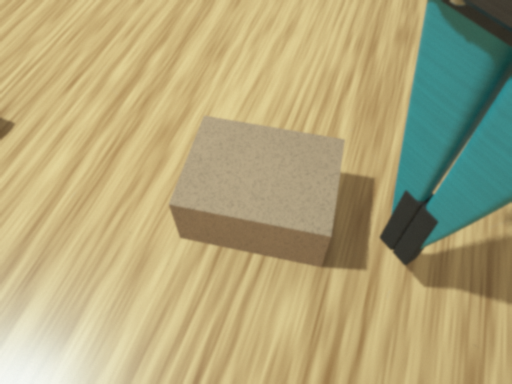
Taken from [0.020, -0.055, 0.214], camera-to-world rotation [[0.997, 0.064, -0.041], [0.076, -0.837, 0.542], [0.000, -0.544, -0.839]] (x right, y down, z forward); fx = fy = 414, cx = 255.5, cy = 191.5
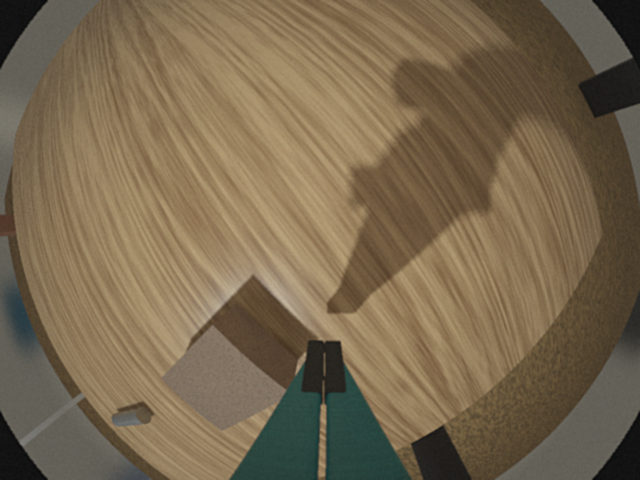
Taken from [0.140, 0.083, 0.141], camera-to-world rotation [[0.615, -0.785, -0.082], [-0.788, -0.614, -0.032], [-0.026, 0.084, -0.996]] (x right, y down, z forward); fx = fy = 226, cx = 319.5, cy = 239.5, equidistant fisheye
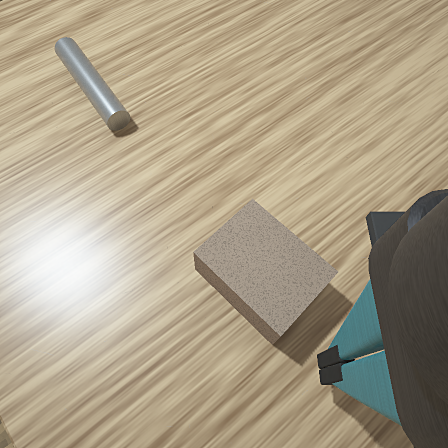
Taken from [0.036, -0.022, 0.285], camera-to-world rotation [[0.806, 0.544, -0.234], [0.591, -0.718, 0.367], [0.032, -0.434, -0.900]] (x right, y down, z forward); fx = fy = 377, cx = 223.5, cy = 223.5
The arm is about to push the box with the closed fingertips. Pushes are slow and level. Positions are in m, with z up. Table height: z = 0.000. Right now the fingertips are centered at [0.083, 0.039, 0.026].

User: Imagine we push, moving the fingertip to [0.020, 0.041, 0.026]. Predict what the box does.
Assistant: It slides, and turns clockwise by about 30° (seen from above).

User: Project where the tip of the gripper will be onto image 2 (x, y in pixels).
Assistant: [264, 398]

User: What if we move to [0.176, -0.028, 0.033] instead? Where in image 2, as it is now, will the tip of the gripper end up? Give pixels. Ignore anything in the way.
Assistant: [498, 289]

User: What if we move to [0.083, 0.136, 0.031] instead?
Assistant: [188, 243]

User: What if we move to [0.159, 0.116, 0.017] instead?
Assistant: [299, 158]

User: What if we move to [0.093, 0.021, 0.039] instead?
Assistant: [361, 362]

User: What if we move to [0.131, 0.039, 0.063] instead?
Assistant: [400, 311]

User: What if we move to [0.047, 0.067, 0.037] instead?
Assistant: [247, 367]
